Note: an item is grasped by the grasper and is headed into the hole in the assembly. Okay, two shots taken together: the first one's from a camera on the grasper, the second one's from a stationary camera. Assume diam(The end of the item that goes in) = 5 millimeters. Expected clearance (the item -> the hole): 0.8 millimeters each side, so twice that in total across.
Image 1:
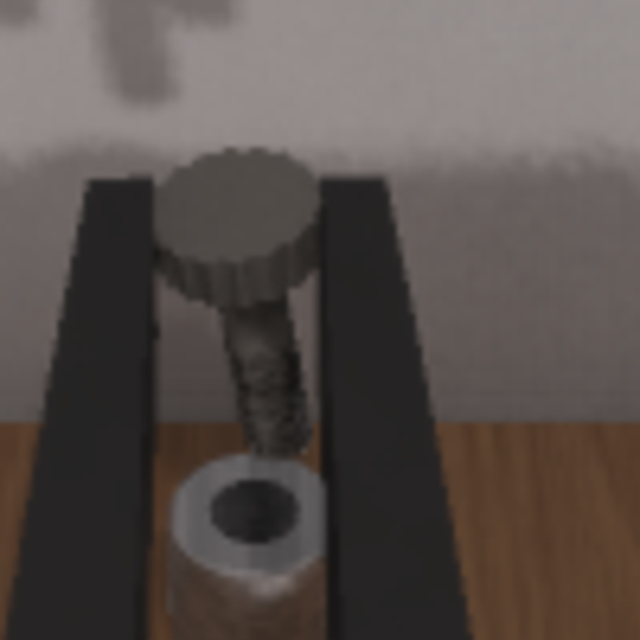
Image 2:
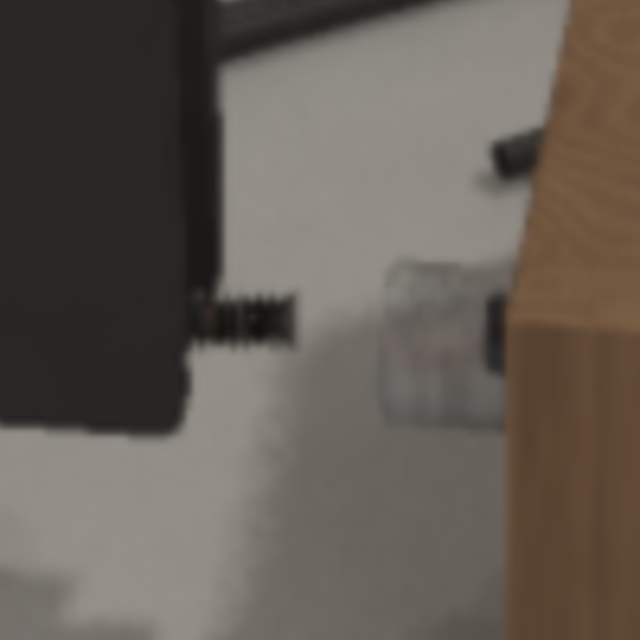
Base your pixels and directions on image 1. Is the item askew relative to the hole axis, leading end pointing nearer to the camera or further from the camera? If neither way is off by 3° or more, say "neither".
neither
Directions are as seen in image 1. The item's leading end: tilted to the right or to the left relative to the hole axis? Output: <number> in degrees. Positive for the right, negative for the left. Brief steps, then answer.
Leading end at (280, 439)
20 mm back along its center line: (238, 226)
If it were straight, that would be at (282, 222)
The difference has a component of 44.1 px to the left
At about 15.04 px/mm, that's 44.1 / 15.04 = 2.9 mm
Its rear end leans asin(2.9 / 20) = 8° that way, so its leading end points to the right
Final answer: +8
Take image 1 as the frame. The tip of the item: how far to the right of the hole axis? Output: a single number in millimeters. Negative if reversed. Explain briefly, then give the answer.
Leading end at (280, 439), hole at (254, 510)
Gap along the axis ≈ 7.1 mm
Pushed straight in, it lands at (279, 509)
Its miss has a component of 24.9 px to the right
Scale that way ≈ 13.74 px/mm
Offset = 24.9 / 13.74 = 1.8 mm
Final answer: +1.8
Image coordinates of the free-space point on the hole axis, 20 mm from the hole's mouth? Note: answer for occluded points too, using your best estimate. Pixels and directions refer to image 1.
(254, 303)
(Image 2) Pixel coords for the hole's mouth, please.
(386, 341)
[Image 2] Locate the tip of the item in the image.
(298, 320)
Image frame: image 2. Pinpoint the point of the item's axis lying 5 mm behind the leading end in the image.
(232, 321)
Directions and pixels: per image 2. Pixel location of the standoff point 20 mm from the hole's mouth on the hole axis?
(127, 321)
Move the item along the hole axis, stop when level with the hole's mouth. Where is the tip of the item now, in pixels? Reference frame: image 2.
(390, 327)
